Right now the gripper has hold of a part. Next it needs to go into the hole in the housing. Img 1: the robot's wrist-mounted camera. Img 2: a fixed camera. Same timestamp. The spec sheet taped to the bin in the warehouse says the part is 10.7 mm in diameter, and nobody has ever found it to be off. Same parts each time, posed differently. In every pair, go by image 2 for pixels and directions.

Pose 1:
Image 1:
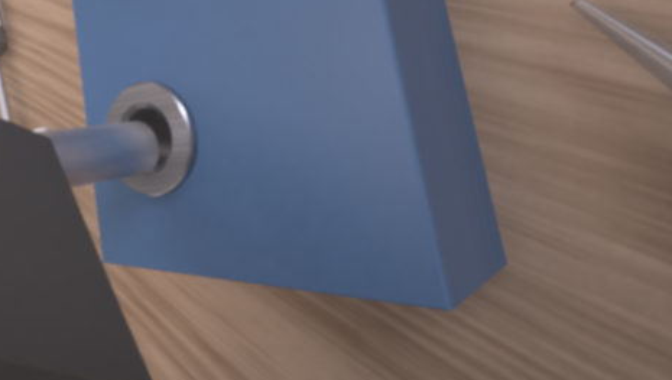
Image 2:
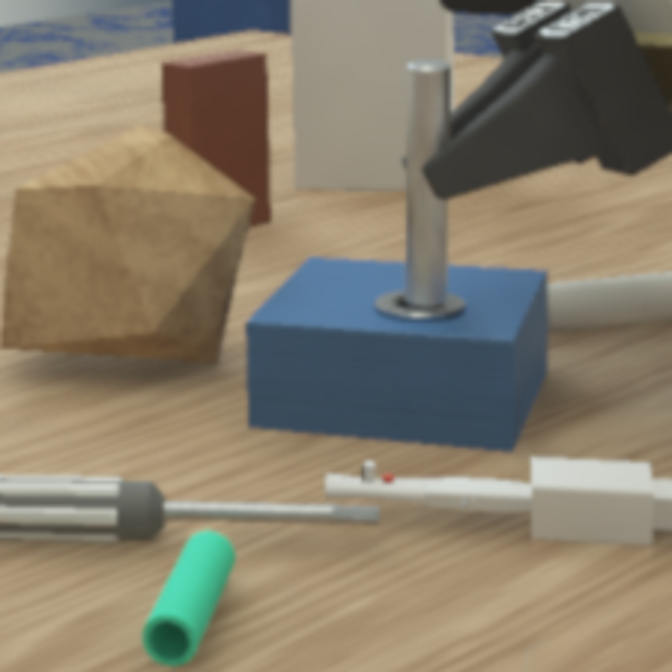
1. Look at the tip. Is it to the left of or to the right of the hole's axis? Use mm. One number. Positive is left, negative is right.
-1.6
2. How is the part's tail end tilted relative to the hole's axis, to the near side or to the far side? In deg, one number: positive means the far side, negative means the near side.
-3
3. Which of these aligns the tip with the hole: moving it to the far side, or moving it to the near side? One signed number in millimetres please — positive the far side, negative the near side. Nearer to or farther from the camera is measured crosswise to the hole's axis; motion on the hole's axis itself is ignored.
0.9
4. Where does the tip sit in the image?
x=425, y=301

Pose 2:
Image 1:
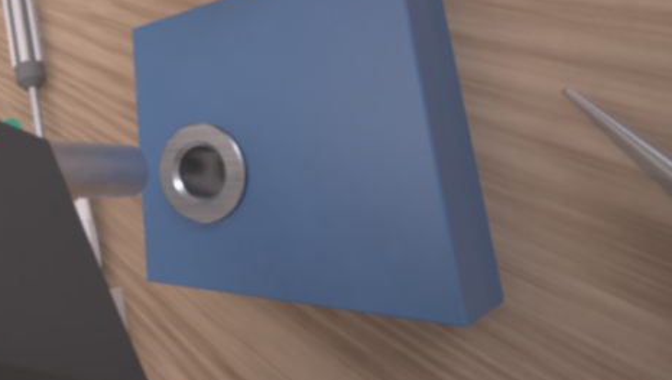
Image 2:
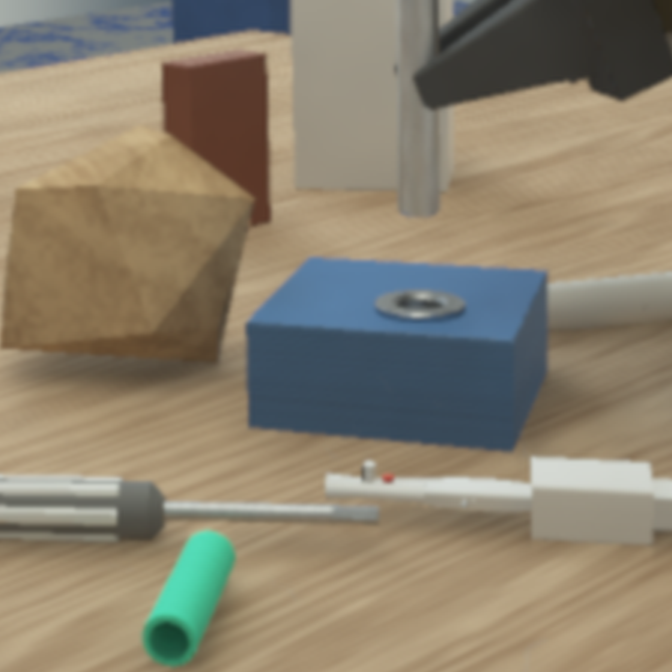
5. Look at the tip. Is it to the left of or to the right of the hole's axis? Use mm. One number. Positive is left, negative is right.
0.0
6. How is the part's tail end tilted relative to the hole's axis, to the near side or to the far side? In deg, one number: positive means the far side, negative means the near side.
0
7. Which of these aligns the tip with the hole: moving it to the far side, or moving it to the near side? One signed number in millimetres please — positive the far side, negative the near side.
0.0
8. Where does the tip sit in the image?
x=418, y=212

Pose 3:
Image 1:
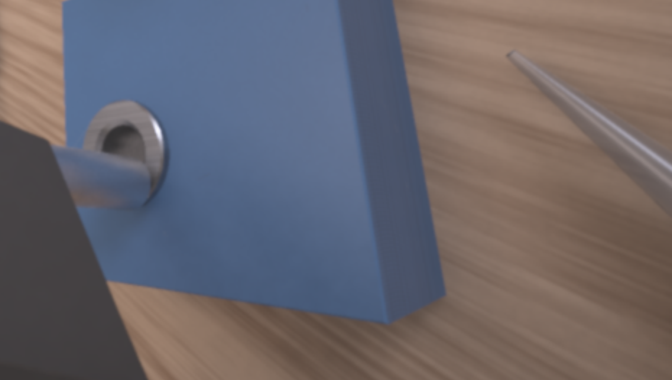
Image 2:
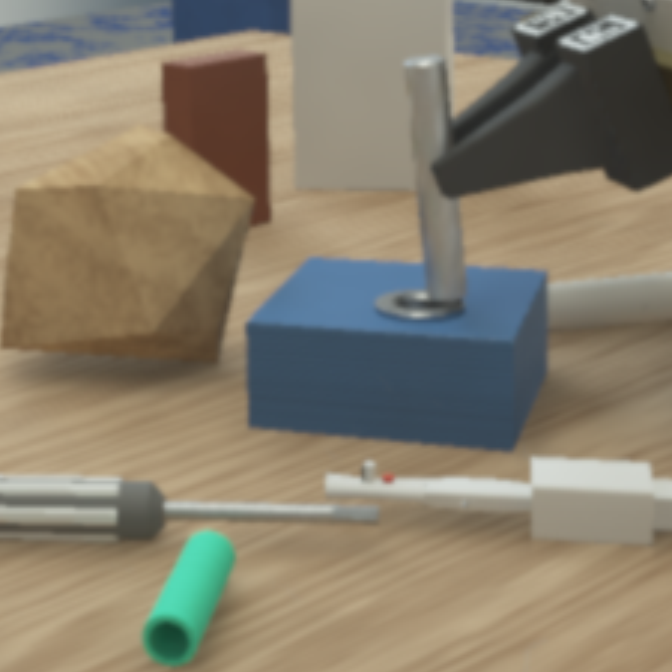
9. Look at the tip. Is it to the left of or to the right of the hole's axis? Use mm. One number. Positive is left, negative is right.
-7.1
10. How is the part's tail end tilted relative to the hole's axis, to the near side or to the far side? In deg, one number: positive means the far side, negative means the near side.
0
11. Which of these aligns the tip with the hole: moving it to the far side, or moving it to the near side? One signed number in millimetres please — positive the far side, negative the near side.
-2.6
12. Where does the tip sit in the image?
x=447, y=297
